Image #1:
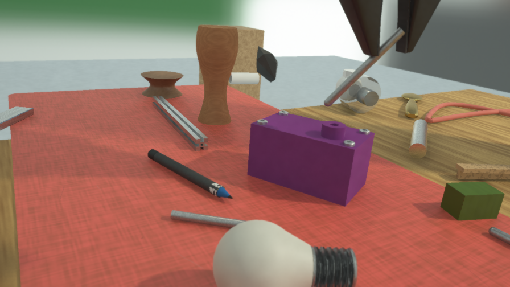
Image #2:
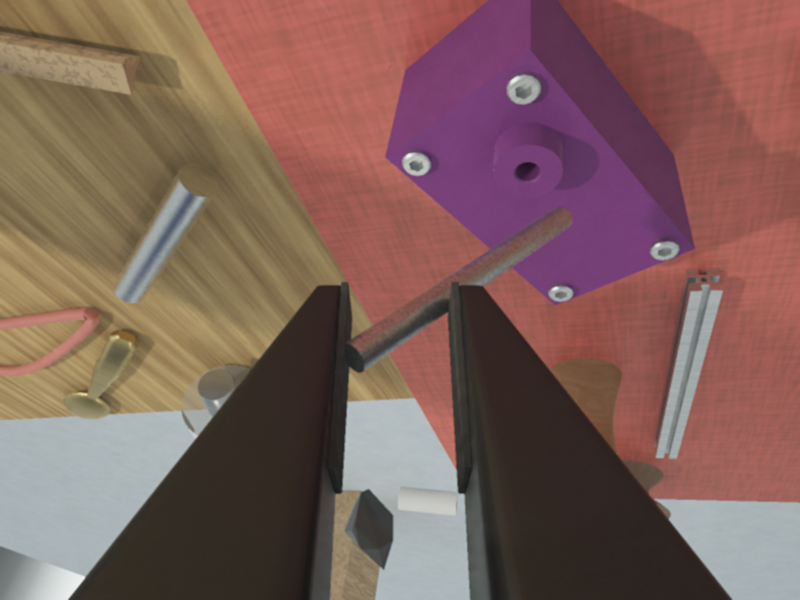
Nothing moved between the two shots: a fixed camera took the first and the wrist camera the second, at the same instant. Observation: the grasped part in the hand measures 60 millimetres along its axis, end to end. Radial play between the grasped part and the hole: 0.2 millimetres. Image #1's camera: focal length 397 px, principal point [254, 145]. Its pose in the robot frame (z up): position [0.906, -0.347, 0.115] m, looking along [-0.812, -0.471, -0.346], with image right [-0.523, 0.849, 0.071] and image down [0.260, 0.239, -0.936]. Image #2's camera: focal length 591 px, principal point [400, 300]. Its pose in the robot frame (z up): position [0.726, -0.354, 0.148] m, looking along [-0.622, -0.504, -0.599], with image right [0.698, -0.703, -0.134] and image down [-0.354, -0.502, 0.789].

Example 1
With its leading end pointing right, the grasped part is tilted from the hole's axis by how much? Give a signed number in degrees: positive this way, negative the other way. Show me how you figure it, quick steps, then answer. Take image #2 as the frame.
Leading end at [566, 214]
50 mm back along its center line: [397, 327]
If it were straight, that would be at [577, 442]
The difference has a component of 173.4 px left
At about 6.5 px/mm, that's 173.4 / 6.5 = 26.7 mm
Its rear end leans asin(26.7 / 50) = 32° that way, so its leading end points right
=> 32
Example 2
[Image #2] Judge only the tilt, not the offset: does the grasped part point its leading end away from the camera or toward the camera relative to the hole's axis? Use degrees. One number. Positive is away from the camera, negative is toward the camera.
22
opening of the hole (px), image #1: [334, 124]
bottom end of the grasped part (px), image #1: [325, 105]
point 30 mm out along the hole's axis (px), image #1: [341, 76]
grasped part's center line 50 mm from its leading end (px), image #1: [389, 43]
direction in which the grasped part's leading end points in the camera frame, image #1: [-0.67, 0.67, 0.31]
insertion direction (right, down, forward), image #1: [-0.07, 0.94, 0.35]
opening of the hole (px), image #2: [527, 172]
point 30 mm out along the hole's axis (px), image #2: [526, 278]
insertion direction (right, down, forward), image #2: [0.13, -0.79, 0.60]
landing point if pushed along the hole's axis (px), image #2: [564, 175]
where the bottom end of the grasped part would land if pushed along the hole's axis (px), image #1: [322, 124]
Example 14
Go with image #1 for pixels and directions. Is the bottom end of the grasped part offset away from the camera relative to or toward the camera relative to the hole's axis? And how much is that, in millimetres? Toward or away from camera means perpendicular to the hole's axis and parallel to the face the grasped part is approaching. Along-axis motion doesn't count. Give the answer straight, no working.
toward, 3.6 mm
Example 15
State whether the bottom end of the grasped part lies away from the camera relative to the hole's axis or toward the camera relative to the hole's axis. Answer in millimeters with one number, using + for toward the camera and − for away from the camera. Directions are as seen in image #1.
3.6
